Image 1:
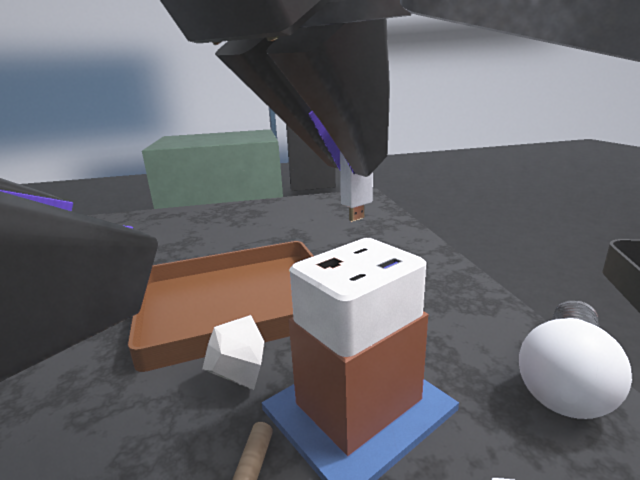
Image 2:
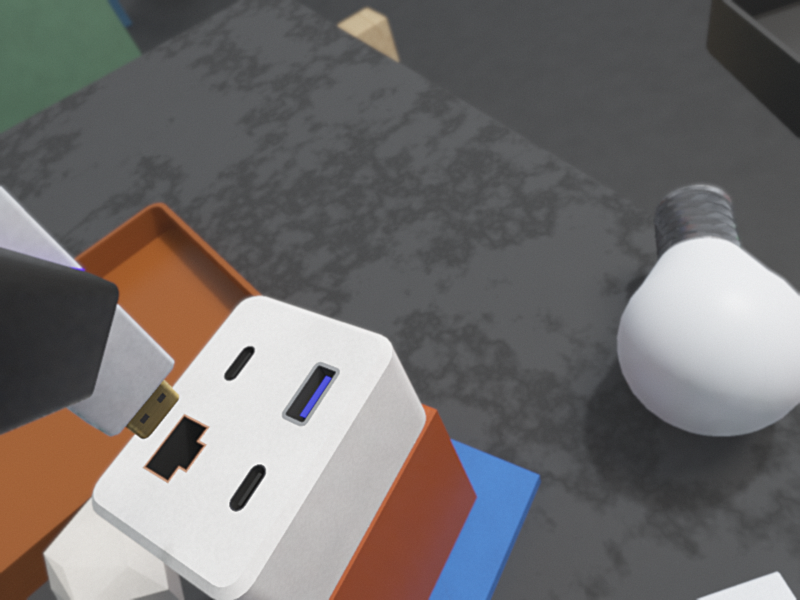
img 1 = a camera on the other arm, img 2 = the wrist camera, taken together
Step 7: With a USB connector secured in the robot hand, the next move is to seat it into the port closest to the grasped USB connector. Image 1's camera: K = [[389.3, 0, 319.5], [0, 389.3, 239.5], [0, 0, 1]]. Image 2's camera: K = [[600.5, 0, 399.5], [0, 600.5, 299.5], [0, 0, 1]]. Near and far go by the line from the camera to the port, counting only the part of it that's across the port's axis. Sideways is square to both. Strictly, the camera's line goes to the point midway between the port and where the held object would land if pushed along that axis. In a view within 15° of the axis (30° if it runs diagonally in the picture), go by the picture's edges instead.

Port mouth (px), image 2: [248, 487]
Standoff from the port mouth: 28.4 mm
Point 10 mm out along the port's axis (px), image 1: [357, 257]
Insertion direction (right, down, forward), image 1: [0.04, 0.92, 0.38]
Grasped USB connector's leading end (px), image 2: [160, 416]
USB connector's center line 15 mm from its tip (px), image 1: [356, 185]
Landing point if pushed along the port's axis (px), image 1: [357, 277]
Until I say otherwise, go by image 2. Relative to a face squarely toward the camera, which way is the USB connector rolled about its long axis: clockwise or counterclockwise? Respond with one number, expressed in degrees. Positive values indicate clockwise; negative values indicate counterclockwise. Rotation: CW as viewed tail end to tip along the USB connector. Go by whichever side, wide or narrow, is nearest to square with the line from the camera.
-8
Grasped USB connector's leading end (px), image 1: [356, 219]
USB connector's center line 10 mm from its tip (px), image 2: [120, 381]
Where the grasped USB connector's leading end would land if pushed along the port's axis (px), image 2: [246, 487]
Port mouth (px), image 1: [357, 277]
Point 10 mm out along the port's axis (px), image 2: [221, 465]
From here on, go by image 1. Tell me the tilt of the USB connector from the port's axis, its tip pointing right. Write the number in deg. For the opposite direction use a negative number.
0
